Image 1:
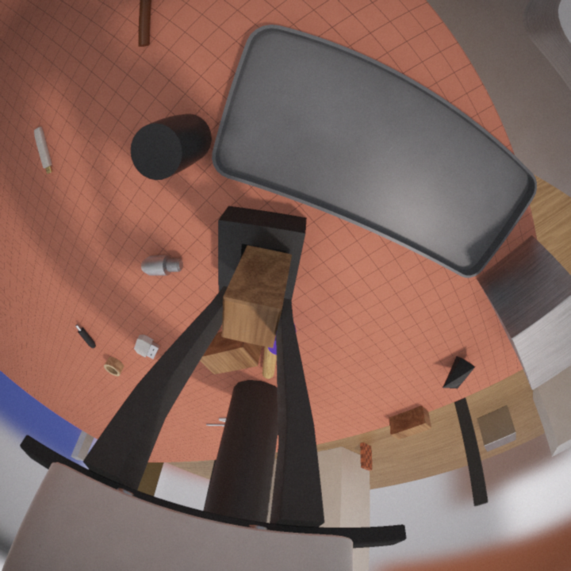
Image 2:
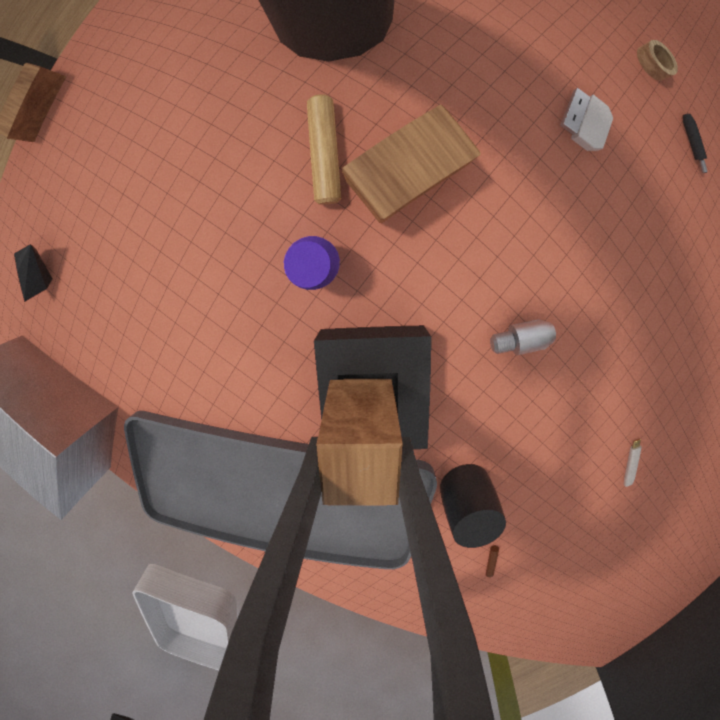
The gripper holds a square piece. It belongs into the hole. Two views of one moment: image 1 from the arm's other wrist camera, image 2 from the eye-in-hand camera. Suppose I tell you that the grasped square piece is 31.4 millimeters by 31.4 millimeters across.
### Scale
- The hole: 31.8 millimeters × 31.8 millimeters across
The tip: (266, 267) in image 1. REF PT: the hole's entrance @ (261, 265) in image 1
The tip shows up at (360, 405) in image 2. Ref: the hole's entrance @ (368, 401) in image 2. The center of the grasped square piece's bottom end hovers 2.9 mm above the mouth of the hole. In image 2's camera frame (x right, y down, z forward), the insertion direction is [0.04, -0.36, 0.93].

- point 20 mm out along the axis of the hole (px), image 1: (256, 281)
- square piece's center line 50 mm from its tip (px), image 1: (252, 313)
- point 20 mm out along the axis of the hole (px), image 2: (368, 418)
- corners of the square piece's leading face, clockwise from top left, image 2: (332, 381), (388, 380), (387, 428), (335, 428)
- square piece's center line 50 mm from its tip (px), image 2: (360, 462)
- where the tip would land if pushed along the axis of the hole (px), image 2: (361, 403)
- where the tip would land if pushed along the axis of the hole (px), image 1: (267, 265)

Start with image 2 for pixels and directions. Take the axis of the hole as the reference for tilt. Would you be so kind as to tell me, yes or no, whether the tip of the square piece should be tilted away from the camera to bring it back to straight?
Yes

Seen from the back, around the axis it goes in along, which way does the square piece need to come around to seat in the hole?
Counterclockwise

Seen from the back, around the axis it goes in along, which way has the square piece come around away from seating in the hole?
Clockwise

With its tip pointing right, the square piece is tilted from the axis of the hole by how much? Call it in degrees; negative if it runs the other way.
-1.3

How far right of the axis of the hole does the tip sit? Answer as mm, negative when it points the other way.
-4.0

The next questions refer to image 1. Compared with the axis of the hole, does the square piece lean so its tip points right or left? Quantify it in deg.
right, 1.4°
